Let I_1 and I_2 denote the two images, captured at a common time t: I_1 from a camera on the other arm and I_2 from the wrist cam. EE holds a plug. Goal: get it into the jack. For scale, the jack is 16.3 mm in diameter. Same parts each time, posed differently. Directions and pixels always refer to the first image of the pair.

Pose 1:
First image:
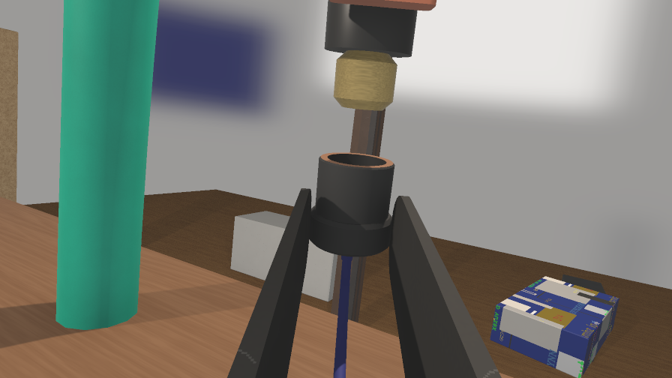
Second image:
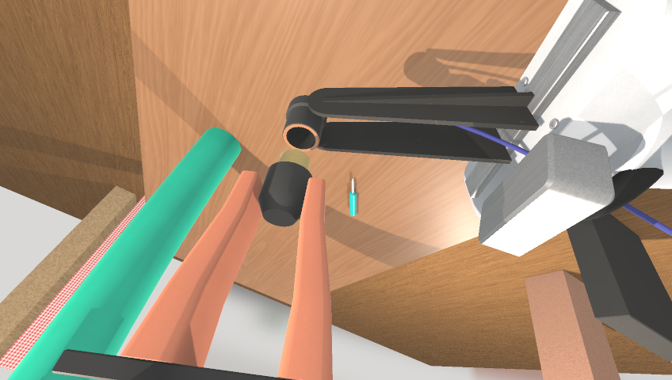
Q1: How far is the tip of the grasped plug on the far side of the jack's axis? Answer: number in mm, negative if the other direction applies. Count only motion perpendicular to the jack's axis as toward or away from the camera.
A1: 0.0
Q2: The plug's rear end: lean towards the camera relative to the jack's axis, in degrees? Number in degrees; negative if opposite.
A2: 0
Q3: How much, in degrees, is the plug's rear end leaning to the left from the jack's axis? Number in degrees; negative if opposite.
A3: 0
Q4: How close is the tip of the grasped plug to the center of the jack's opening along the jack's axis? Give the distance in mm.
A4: 13.9 mm

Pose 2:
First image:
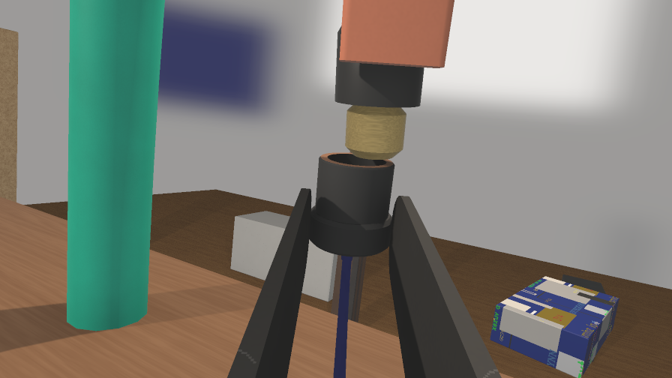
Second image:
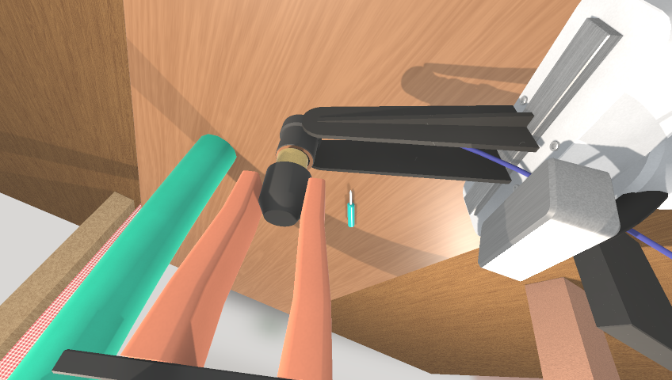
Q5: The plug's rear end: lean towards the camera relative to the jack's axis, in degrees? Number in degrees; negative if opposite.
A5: +3
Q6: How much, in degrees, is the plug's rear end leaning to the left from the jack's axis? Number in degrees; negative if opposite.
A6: +2
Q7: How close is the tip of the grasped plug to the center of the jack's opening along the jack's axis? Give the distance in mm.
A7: 1.7 mm

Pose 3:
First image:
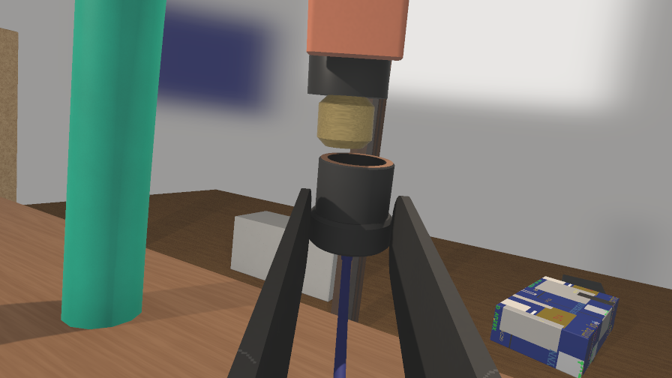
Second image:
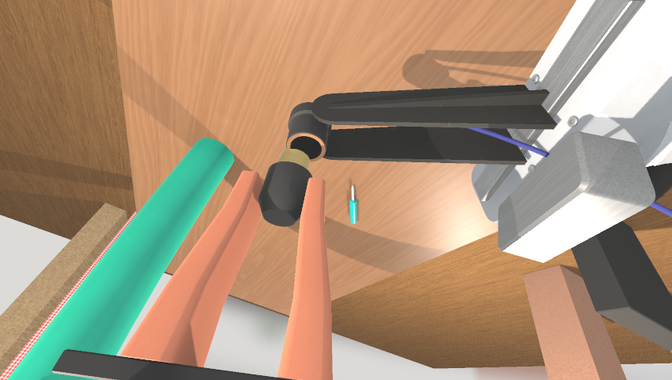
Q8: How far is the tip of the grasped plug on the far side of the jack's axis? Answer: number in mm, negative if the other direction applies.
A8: +5.1
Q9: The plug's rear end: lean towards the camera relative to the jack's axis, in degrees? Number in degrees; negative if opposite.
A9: -3
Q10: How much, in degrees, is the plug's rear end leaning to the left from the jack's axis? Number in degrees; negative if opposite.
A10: +1
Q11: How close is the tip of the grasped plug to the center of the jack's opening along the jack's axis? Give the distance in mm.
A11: 2.5 mm

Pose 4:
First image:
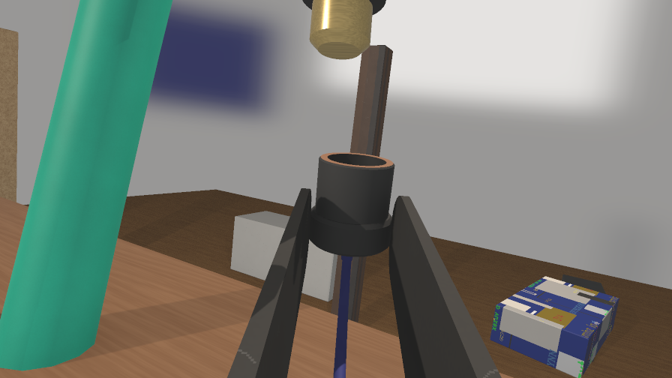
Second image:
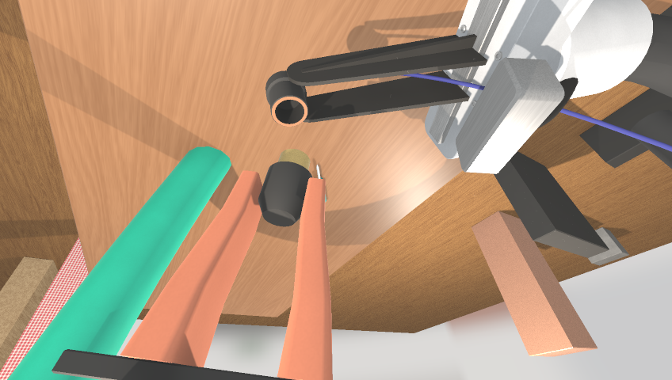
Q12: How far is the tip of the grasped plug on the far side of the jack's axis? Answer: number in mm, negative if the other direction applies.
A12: +0.5
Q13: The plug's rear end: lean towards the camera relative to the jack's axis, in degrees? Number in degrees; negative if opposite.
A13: -18
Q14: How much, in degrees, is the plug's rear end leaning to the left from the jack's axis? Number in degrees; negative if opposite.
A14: +1
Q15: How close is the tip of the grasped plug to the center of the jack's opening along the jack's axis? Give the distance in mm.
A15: 27.7 mm
